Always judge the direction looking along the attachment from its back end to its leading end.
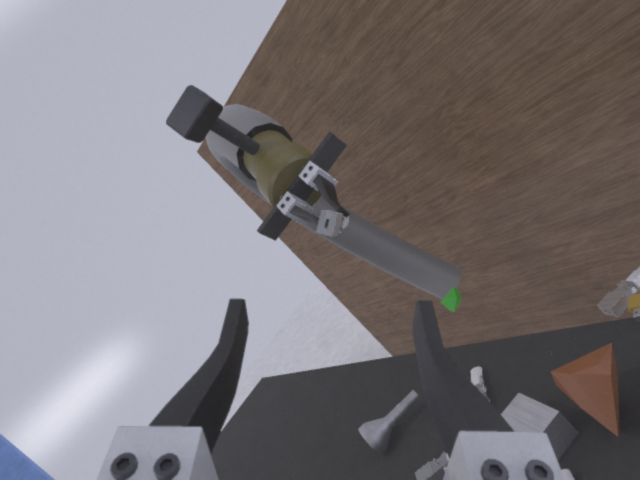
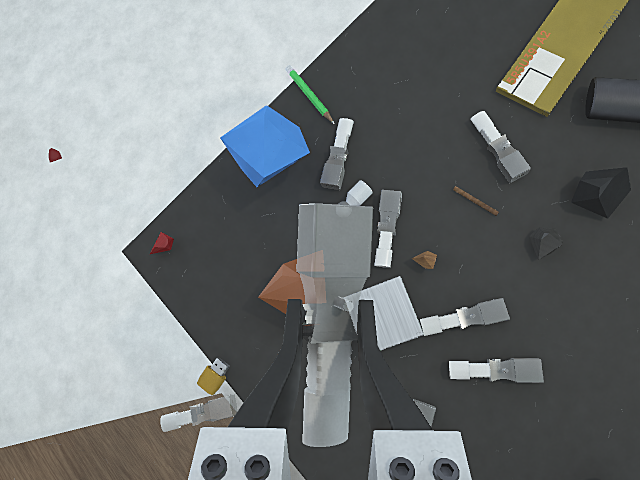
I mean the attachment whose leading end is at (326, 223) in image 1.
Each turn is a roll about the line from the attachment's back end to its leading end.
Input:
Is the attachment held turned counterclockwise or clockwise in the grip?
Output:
clockwise
